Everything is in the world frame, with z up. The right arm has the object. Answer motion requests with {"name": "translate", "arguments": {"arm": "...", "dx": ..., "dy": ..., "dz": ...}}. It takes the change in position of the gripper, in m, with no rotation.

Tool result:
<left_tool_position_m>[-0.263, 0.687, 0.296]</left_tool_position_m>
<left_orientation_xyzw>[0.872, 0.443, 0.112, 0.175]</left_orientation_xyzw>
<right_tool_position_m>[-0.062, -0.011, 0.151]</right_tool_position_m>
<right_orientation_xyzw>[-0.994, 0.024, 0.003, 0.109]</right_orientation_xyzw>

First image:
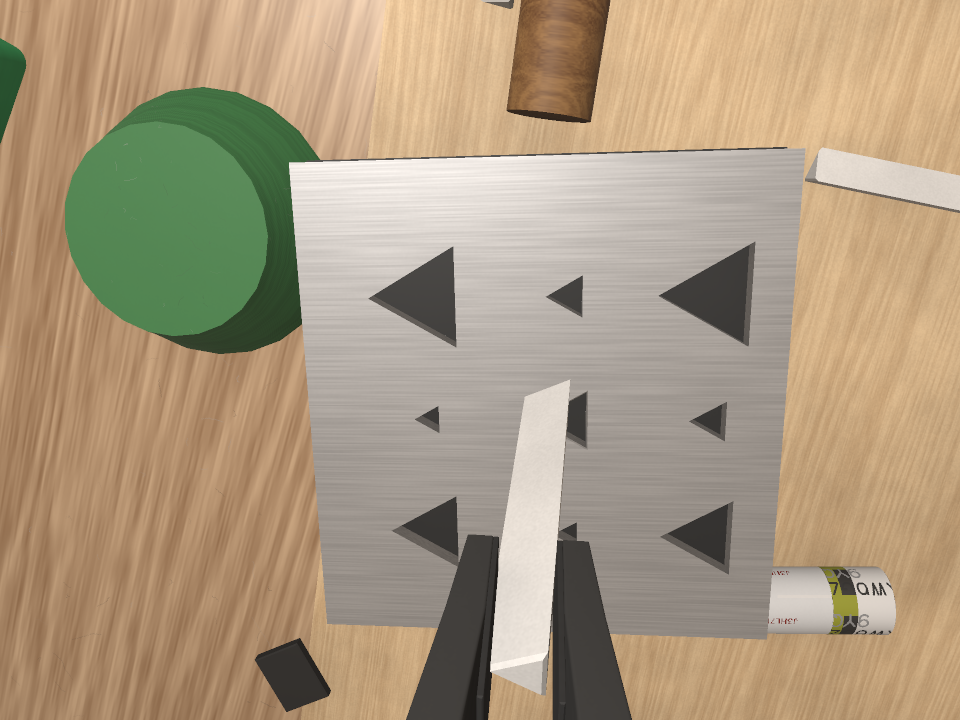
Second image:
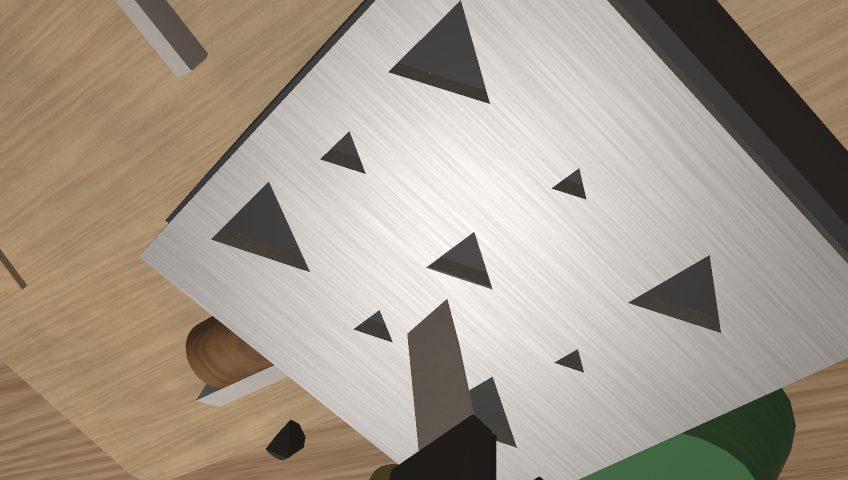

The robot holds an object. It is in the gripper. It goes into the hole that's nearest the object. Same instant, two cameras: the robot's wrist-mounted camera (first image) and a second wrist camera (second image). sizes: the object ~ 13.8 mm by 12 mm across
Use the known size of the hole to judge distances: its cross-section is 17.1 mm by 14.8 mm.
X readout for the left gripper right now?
-0.263 m

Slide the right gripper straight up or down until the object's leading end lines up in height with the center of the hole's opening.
{"name": "translate", "arguments": {"arm": "right", "dx": 0.000, "dy": 0.000, "dz": -0.012}}
